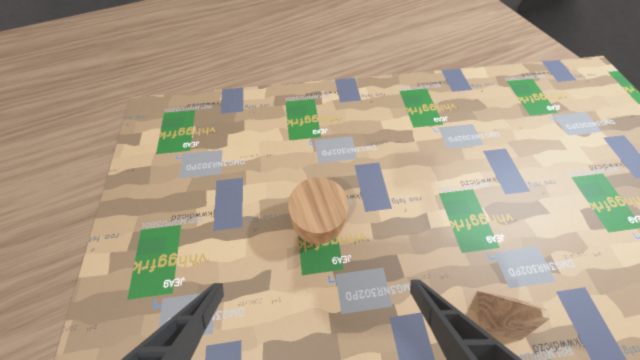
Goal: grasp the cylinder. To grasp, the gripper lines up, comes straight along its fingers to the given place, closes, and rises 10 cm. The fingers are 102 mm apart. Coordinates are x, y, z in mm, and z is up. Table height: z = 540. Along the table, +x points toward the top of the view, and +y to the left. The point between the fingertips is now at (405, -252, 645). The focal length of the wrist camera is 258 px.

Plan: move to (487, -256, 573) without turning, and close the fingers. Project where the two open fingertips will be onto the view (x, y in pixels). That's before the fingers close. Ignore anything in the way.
(267, 202) and (375, 201)

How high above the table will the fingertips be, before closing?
33 mm

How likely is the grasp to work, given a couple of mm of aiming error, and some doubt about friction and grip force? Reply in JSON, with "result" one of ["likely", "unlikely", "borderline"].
{"result": "likely"}
